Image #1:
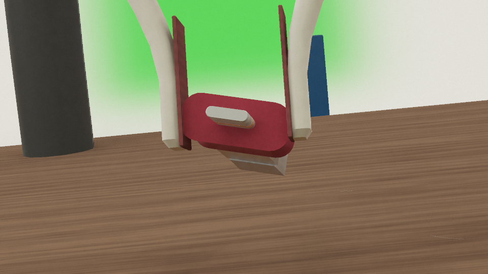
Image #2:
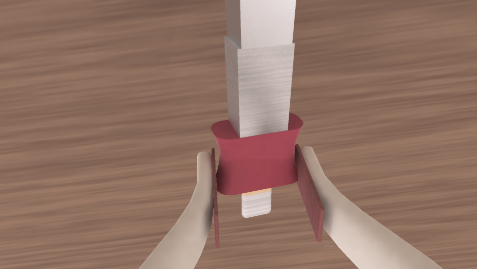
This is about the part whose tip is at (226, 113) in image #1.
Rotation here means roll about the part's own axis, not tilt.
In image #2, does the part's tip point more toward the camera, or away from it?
away
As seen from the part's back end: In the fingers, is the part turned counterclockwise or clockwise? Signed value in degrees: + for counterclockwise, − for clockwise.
13
